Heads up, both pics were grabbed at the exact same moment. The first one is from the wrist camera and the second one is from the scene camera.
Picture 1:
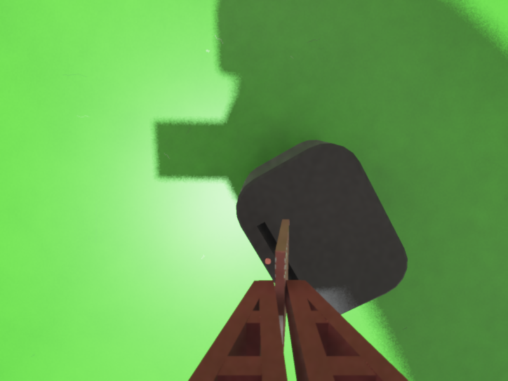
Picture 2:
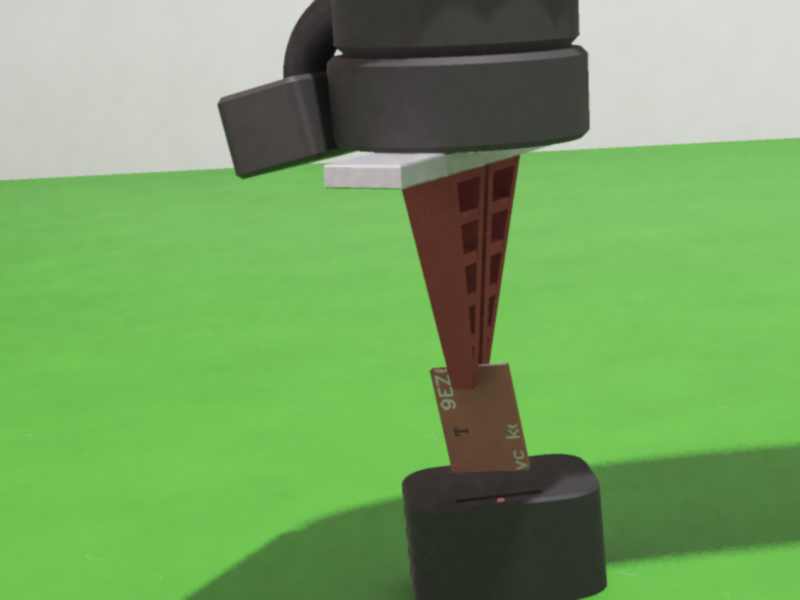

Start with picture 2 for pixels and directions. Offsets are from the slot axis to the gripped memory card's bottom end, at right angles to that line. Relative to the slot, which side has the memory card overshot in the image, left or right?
Left

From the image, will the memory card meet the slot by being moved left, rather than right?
No

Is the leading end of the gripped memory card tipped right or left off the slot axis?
Right

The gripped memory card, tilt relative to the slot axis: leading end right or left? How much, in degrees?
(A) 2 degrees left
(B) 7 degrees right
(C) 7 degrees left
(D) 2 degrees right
B

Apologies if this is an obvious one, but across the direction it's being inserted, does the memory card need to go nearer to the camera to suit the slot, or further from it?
nearer

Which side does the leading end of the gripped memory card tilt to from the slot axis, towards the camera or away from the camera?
Away

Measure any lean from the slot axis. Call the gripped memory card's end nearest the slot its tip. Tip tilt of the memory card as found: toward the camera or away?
As found, the tip is tilted 3° away from the camera.

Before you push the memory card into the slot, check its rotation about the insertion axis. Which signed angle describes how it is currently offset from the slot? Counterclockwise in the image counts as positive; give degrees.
-30°

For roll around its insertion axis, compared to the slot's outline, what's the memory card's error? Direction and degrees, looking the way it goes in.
Clockwise 30°
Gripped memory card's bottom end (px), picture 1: (284, 257)
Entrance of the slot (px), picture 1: (279, 255)
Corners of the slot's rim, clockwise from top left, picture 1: (256, 226), (264, 221), (300, 283), (293, 287)
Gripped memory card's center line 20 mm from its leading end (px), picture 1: (282, 283)
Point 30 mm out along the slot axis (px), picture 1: (283, 305)
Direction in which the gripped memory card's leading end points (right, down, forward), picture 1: [0.14, -0.11, 0.98]
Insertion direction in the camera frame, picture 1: [0.04, -0.20, 0.98]
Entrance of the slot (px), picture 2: (499, 496)
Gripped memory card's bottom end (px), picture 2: (491, 470)
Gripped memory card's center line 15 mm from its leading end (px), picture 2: (480, 422)
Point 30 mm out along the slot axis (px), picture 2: (489, 395)
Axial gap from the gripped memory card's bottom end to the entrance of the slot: 7.1 mm
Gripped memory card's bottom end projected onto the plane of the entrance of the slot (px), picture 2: (493, 494)
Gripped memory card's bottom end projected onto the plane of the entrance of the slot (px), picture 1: (283, 248)
